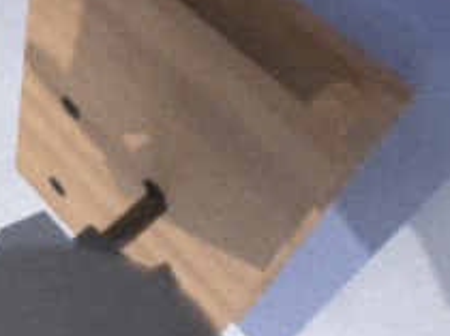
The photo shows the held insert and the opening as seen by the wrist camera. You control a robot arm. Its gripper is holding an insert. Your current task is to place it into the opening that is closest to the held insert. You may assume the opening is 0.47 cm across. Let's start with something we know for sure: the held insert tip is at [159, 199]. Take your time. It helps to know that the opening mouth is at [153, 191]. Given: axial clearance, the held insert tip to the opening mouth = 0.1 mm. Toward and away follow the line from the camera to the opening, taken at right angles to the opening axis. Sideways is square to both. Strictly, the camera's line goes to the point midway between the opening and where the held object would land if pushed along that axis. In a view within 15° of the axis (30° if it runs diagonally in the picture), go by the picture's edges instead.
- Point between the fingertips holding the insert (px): [50, 272]
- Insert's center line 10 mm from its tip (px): [114, 238]
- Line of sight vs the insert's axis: 66°
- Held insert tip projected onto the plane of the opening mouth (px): [160, 199]
